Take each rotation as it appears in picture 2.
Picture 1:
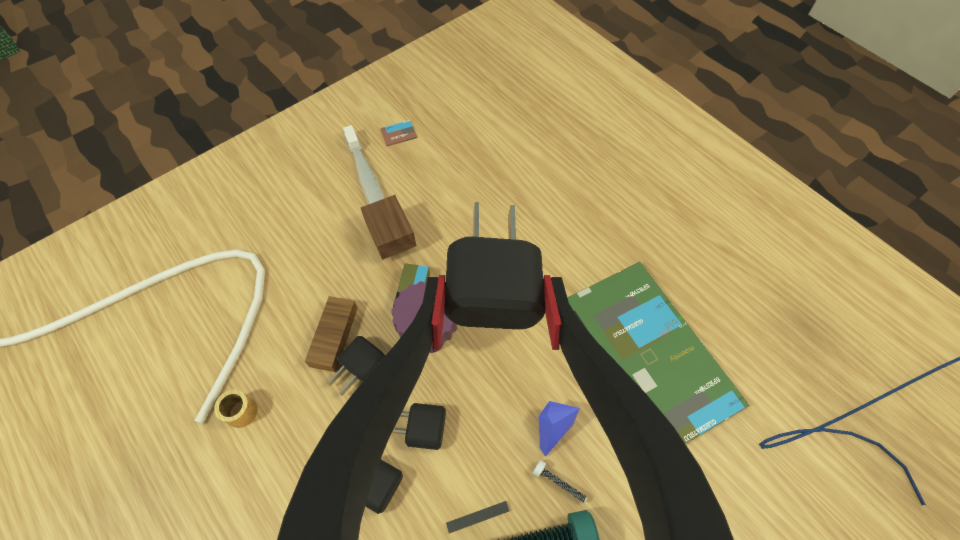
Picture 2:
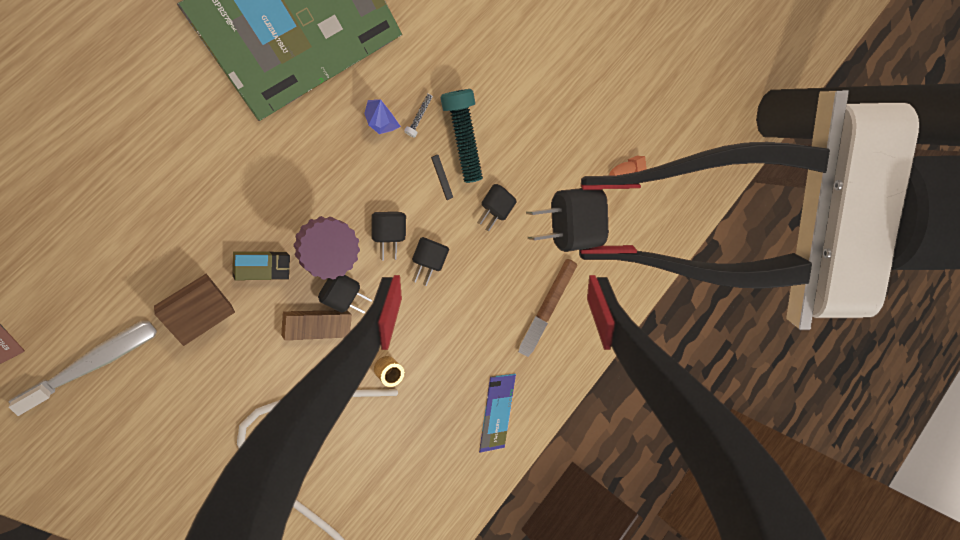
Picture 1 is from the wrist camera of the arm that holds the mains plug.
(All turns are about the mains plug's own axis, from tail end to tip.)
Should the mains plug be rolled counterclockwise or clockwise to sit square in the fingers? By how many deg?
7° clockwise
